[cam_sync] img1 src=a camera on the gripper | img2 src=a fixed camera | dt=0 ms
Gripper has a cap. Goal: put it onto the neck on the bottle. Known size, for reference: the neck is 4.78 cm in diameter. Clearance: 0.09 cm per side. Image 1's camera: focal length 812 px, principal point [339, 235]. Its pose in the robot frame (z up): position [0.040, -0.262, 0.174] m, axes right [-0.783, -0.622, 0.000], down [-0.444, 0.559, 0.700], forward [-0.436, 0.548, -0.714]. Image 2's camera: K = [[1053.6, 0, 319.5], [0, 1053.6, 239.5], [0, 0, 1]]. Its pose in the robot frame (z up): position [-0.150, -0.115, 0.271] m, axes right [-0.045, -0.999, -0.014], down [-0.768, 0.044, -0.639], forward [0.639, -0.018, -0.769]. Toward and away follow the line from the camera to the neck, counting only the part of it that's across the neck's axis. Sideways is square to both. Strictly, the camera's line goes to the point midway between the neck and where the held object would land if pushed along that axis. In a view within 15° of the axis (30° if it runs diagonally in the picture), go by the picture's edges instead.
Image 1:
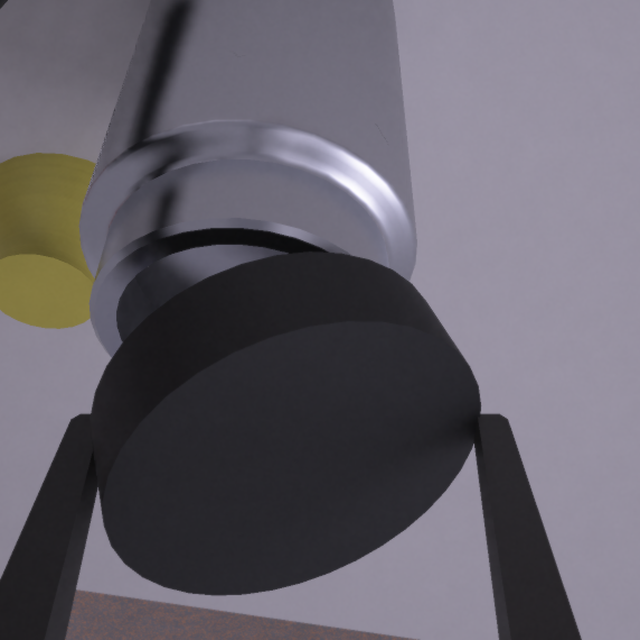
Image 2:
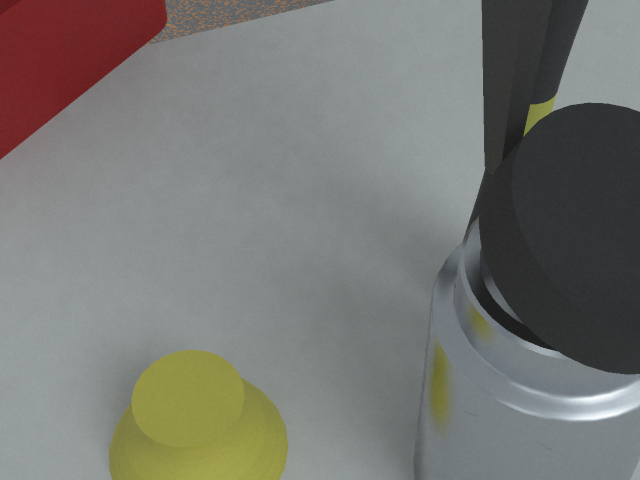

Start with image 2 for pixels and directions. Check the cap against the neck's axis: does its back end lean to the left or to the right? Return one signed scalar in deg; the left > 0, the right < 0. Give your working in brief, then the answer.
Leading end at [598, 252]
10 mm back along its center line: [624, 228]
If it were straight, that would be at [607, 220]
The difference has a component of 18.8 px to the right
At about 5.26 px/mm, that's 18.8 / 5.26 = 3.6 mm
Its back end leans asin(3.6 / 10) = 21° that way, so its leading end points to the left
Answer: -21
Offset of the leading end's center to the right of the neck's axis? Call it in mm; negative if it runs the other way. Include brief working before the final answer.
Leading end at [598, 252], neck at [570, 265]
Gap along the axis ≈ 11.2 mm
Pushed straight on, it lands at [588, 285]
Its miss has a component of 21.9 px to the right
Scale that way ≈ 4.81 px/mm
Offset = 21.9 / 4.81 = 4.6 mm
Answer: 4.6
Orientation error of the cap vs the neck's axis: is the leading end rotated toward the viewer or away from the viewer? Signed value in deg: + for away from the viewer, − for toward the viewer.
3
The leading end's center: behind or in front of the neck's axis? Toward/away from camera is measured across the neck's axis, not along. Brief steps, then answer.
Image 2: leading end at [598, 252], neck at [570, 265]
Image 1: leading end at [275, 396], neck at [241, 331]
Let g be the gap along the axis, d the offset away from image 2's camera, and s the offset to the right in image 2
s ≈ 4.6 mm
In image 2 it looks 4.1 mm out along the axis: 0.64 g + 0.77 d - 0.01 s = 4.1
In image 1 it looks 9.0 mm out along the axis: 0.78 g - 0.5 d - 0.37 s = 9.0
Solving: g = 11.2 mm, d = -3.9 mm
Answer: In front
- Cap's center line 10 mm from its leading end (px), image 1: [294, 447]
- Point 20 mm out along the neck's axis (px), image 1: [229, 443]
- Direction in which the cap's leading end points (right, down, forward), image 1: [-0.34, -0.56, 0.75]
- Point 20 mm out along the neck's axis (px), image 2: [587, 203]
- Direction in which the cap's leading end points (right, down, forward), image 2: [-0.30, 0.47, 0.83]
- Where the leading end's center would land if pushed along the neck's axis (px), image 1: [279, 337]
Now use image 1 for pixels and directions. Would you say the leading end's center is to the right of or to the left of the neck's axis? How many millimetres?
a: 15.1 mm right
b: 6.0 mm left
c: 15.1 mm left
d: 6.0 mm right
d
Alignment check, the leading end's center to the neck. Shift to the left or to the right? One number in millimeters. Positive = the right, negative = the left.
-6.0
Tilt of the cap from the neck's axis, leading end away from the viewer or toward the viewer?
Away
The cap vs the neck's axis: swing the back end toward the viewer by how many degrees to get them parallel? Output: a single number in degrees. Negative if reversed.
-10
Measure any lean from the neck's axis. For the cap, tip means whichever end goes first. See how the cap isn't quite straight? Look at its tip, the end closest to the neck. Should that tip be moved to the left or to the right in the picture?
Right
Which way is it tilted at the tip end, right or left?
left
